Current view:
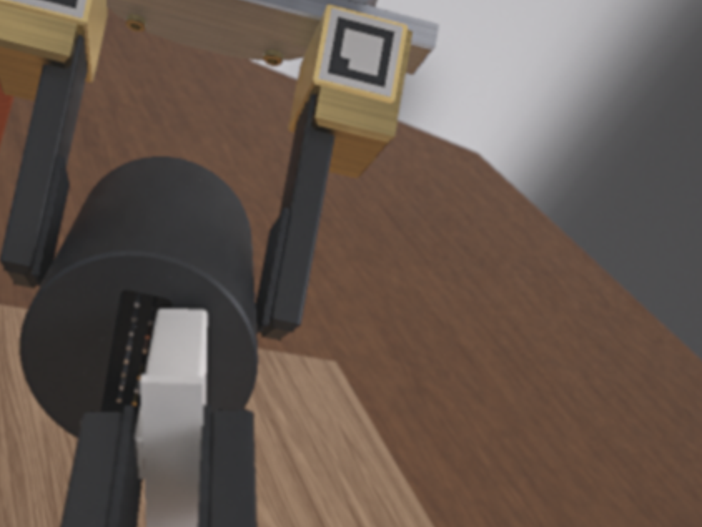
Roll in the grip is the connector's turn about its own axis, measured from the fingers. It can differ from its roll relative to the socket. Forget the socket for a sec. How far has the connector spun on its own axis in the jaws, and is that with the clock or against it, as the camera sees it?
3 degrees with the clock

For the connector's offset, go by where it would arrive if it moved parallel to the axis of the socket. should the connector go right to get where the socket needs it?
no

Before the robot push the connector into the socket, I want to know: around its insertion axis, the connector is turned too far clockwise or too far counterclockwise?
Too far counterclockwise

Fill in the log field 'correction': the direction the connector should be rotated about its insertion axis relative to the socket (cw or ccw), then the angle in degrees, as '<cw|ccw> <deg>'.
cw 11

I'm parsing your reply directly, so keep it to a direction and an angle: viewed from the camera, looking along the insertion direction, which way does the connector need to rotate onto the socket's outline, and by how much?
clockwise 11°
